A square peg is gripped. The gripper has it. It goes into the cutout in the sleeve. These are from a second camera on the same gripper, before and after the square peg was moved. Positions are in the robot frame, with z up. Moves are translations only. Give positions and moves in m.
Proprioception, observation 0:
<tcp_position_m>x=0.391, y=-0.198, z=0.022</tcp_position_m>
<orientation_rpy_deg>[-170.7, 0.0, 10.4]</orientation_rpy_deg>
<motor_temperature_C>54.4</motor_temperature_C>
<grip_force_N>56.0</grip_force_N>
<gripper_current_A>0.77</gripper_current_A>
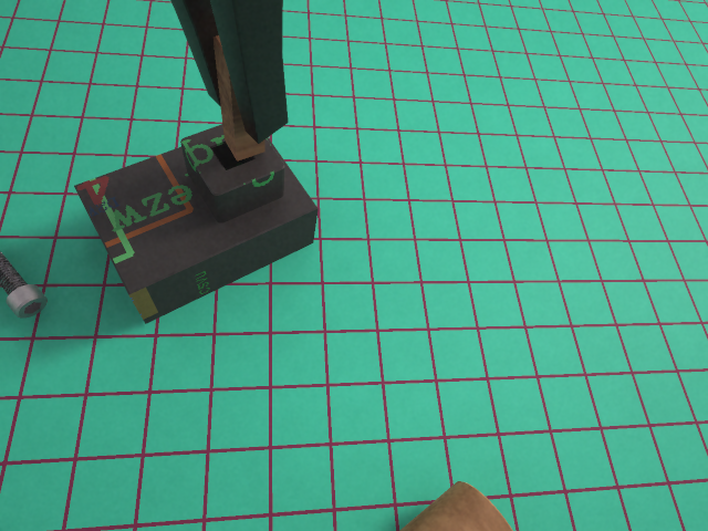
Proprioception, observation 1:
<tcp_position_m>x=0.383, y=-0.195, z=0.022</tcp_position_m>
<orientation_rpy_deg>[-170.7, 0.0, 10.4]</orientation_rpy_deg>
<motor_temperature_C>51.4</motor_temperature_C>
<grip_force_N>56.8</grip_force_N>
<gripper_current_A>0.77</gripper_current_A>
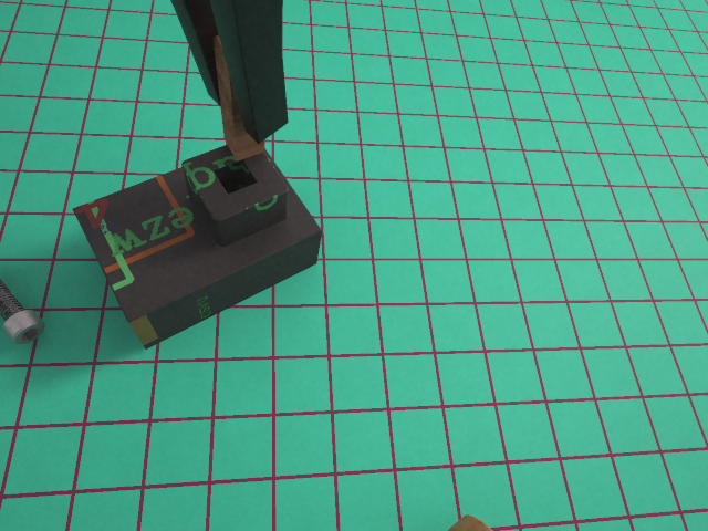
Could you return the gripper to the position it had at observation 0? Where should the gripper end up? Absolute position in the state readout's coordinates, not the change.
x=0.391, y=-0.198, z=0.022
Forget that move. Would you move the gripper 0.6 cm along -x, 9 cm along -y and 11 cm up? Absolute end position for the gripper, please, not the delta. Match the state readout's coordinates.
x=0.377, y=-0.285, z=0.132
